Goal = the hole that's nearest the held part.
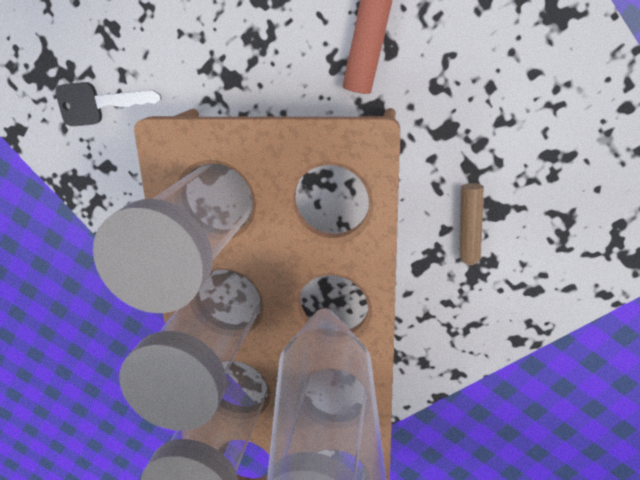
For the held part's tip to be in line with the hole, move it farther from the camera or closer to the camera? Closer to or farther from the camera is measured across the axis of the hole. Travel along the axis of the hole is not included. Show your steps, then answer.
Tip at (324, 316), hole at (331, 309)
Gap along the axis ≈ 30.5 mm
Pushed straight in, it lands at (336, 278)
Its miss has a component of 30.6 px closer to the camera
Scale that way ≈ 2.11 px/mm
Offset = 30.6 / 2.11 = 14.5 mm
Final answer: farther

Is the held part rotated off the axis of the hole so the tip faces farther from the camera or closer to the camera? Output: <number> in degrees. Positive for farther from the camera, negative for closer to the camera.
-3

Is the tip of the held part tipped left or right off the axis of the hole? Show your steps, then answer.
Tip at (324, 316)
50 mm back along its center line: (326, 425)
If it were straight, that would be at (295, 411)
The difference has a component of 33.2 px right
At about 3.68 px/mm, that's 33.2 / 3.68 = 9.0 mm
Its rear end leans asin(9.0 / 50) = 10° that way, so its tip points left
Final answer: left

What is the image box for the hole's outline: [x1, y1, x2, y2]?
[297, 277, 367, 339]

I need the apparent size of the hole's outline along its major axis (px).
71

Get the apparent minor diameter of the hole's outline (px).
61

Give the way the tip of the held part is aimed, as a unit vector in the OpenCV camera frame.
[0.00, -0.47, 0.89]

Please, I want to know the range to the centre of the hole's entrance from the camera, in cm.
22.5 cm
